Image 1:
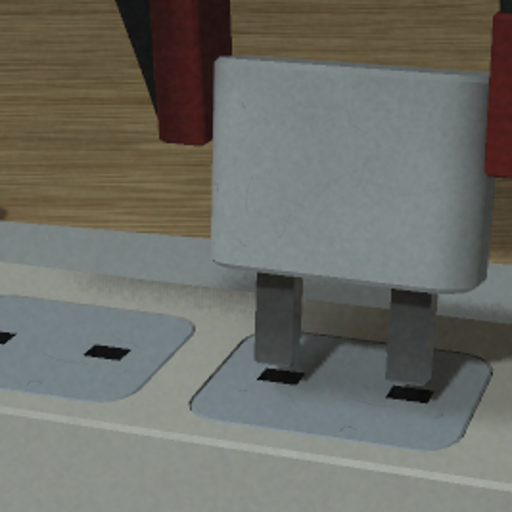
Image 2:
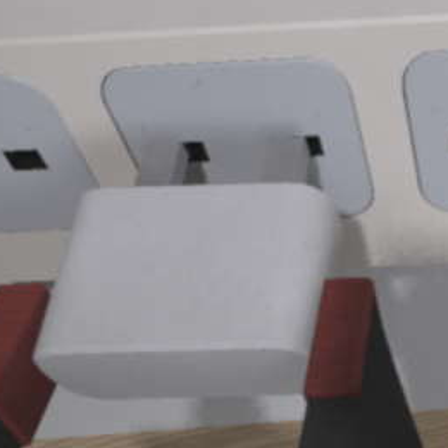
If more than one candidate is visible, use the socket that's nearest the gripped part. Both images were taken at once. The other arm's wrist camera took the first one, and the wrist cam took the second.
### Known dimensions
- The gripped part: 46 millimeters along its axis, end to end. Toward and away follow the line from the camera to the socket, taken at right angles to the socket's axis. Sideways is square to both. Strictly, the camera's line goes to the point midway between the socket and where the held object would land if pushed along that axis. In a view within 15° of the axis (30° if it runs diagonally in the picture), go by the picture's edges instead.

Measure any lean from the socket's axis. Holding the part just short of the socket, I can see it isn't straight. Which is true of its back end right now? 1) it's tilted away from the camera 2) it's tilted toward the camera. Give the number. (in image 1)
1

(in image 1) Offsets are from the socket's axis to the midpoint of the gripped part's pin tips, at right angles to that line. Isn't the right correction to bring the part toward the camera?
No

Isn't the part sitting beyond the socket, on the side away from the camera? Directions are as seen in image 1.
No

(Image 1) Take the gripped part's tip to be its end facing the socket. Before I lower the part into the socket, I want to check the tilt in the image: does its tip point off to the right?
No

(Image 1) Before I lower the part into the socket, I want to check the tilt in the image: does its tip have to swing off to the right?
Yes

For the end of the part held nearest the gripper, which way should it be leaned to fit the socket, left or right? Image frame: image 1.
left
